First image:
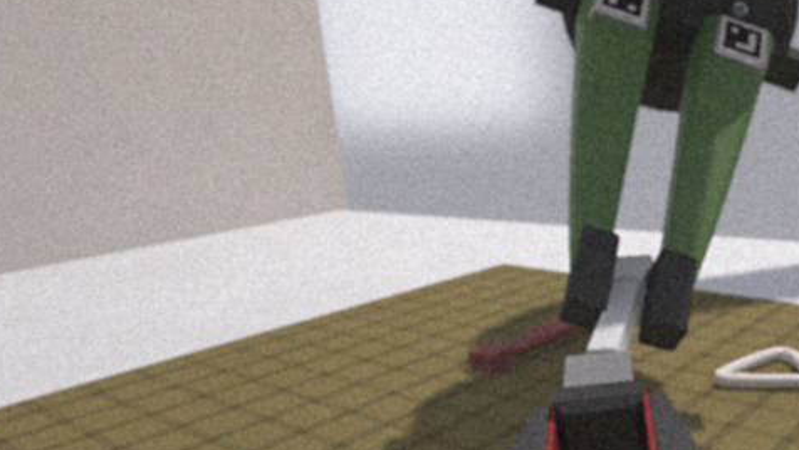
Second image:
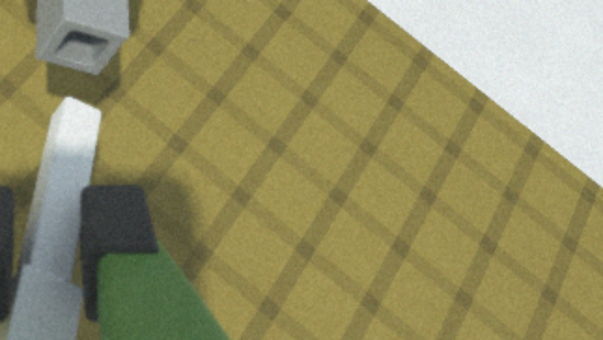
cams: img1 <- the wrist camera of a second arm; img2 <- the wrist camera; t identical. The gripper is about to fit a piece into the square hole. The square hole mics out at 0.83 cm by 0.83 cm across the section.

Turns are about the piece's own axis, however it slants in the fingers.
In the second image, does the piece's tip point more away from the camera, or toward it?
away

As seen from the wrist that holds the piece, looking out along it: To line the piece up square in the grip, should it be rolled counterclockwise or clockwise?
counterclockwise
